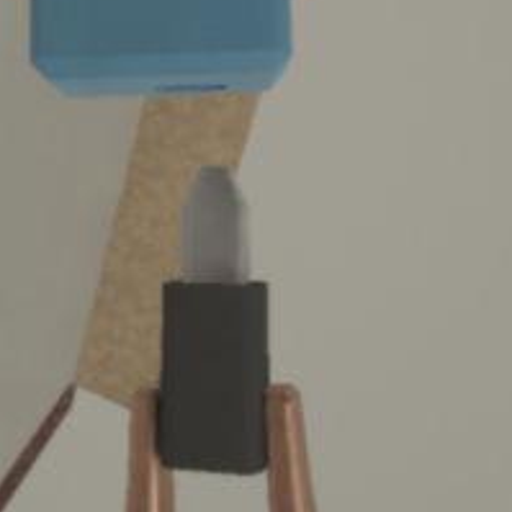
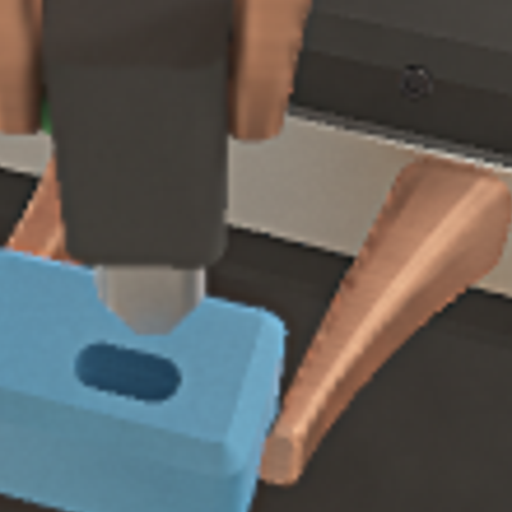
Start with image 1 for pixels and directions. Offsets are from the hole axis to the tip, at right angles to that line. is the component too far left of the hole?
no
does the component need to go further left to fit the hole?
yes
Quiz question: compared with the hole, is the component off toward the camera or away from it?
Away from it
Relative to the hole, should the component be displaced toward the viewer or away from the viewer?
Toward the viewer
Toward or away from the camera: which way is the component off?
Away from the camera
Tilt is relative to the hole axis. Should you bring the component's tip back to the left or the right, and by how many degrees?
The left, 2°
